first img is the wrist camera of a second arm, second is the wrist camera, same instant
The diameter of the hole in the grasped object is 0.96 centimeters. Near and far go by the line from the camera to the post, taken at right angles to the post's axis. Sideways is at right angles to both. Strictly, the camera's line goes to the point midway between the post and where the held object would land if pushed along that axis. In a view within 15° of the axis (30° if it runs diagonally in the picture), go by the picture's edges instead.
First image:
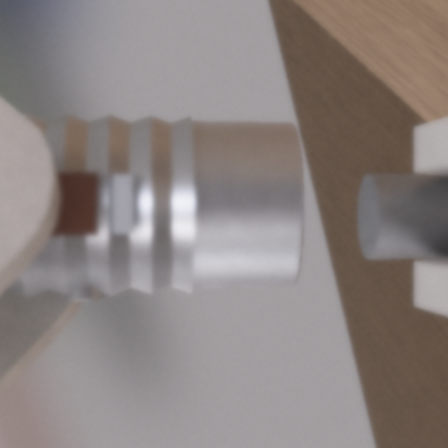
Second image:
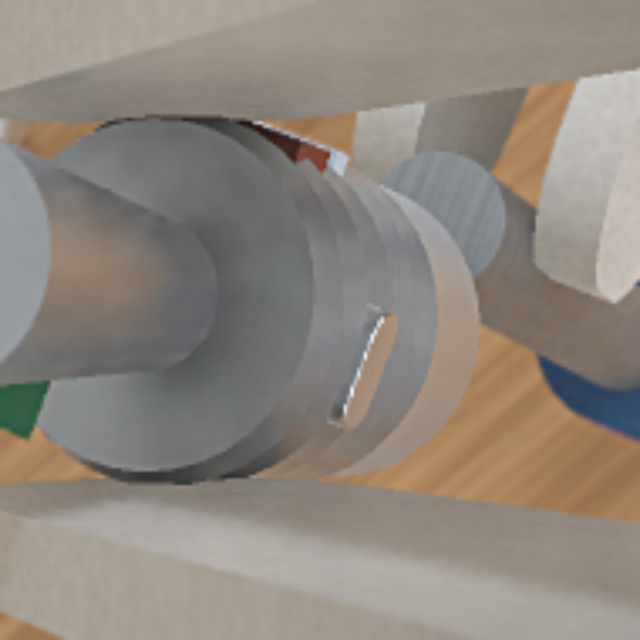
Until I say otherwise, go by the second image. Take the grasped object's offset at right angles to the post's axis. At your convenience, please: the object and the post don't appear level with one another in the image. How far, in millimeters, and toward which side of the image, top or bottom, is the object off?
Toward the bottom, 8.8 mm
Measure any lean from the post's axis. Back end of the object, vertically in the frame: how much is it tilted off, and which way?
4°, down
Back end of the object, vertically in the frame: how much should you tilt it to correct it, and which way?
4°, up
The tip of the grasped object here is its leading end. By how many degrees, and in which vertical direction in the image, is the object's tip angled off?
4° up
